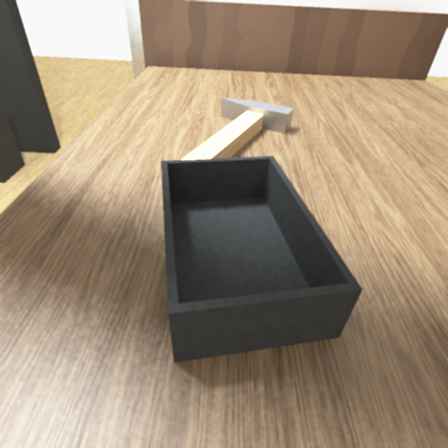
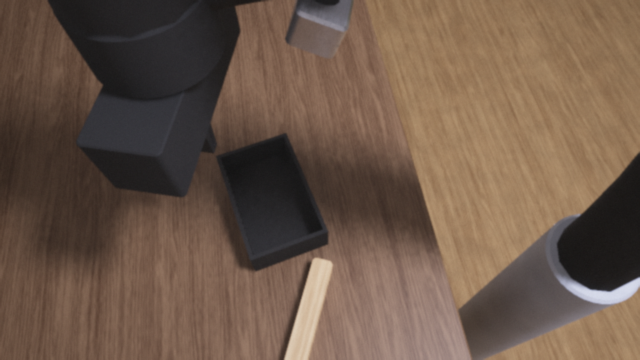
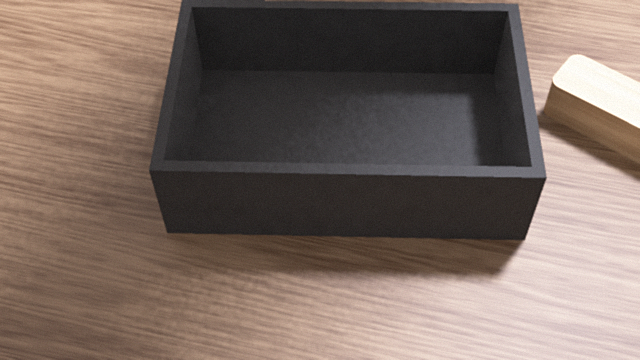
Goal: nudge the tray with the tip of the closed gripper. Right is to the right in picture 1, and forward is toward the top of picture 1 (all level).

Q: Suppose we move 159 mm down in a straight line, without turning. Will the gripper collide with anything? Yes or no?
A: Yes
